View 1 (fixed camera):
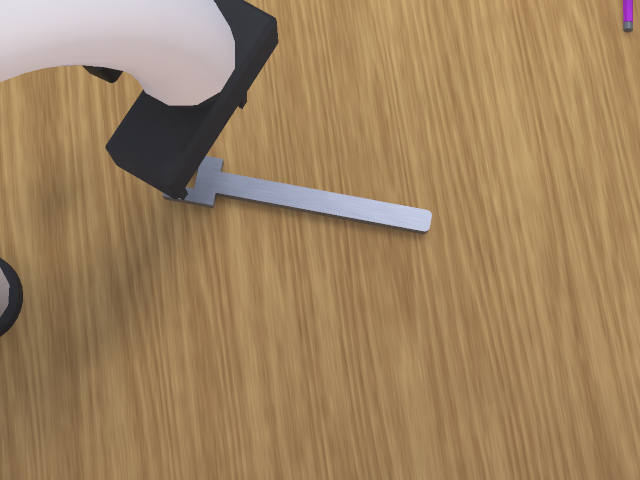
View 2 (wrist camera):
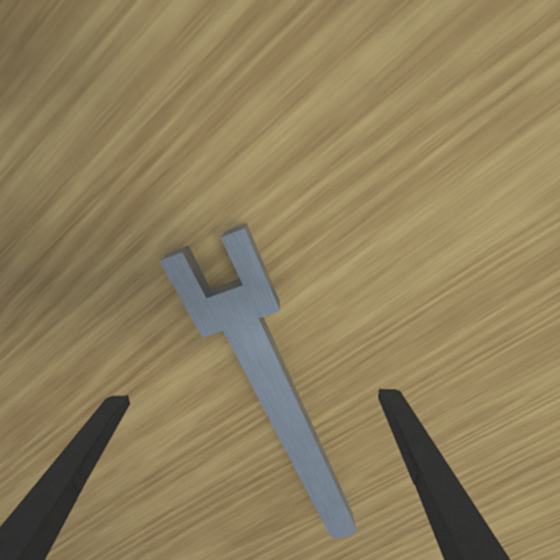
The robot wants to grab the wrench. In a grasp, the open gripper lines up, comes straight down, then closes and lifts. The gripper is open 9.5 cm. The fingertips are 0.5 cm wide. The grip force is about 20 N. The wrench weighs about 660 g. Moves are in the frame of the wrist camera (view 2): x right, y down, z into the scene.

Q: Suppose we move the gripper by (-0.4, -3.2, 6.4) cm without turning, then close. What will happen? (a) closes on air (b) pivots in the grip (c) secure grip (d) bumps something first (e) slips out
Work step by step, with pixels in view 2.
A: Open fingertips: (174, 303) and (337, 300)
Their height above the table: 0.5 cm
Way in: clear.
The fingers overlap it by 0.8 cm from their tips.
Width at the pads: 5.0 cm
Once gripped, the pads press on it about 10° from head-on.
Weight: about 660 g
Center of mass: (282, 403), 7.9 cm horizontally from the middle of where it's gripped
That's more twist than the pads can resist.
Answer: b

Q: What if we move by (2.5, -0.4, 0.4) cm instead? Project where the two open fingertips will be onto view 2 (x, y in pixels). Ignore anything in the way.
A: (197, 386) and (437, 380)
